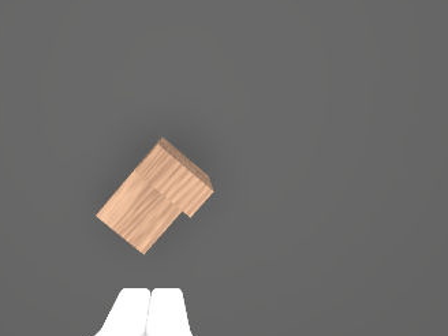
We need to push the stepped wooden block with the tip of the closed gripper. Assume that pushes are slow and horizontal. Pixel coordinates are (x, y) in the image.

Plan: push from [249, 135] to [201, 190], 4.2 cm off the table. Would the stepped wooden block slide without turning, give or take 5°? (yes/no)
no
